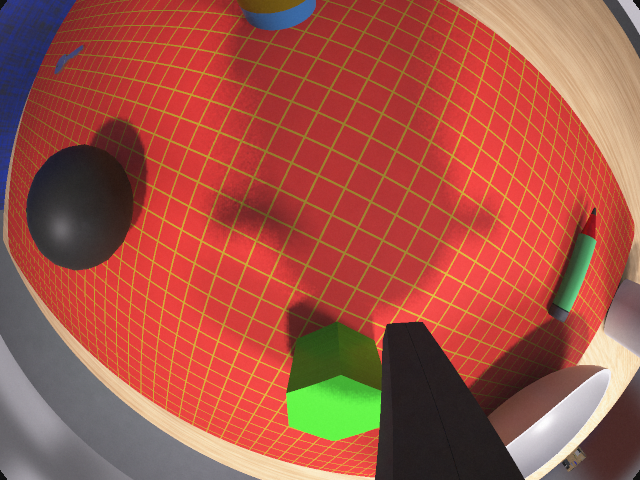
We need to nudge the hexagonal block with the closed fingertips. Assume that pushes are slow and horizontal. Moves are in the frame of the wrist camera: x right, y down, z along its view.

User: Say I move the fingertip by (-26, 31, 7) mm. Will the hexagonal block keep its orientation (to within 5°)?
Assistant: No

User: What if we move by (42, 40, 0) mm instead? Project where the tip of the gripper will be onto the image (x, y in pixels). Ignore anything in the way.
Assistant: (472, 394)

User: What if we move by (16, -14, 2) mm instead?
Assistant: (438, 289)

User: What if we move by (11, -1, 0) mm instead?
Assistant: (427, 324)

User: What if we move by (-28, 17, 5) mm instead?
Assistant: (326, 366)

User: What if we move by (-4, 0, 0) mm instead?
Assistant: (391, 329)
